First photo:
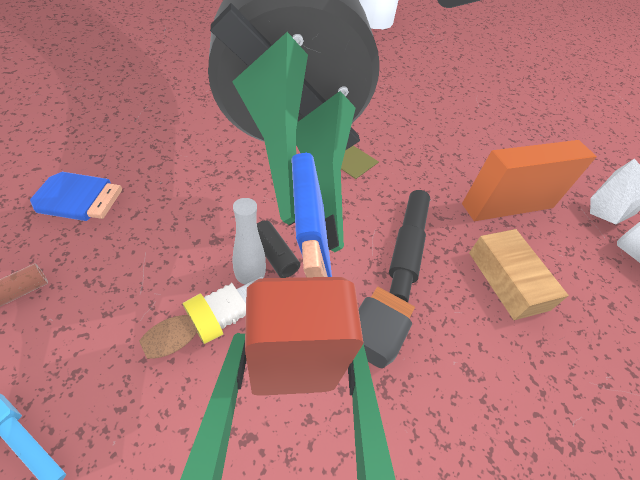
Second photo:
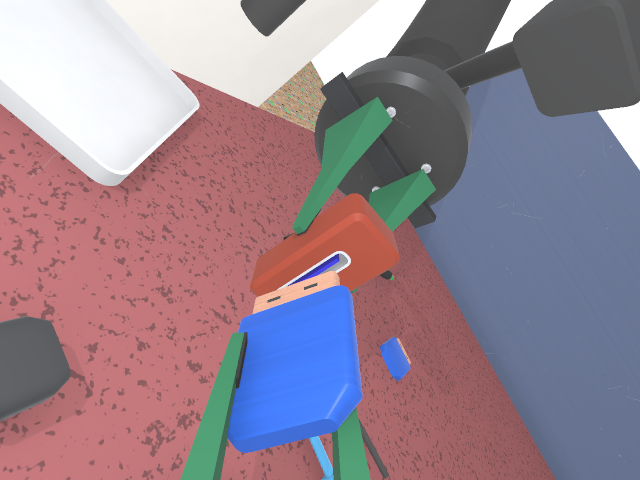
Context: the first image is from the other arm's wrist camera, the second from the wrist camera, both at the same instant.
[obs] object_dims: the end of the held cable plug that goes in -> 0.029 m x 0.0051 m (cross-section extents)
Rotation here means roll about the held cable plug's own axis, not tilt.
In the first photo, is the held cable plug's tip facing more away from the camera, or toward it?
toward
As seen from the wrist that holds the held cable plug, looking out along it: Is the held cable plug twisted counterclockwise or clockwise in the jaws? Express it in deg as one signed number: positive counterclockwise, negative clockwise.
30
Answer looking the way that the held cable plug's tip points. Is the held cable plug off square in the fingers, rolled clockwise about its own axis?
no
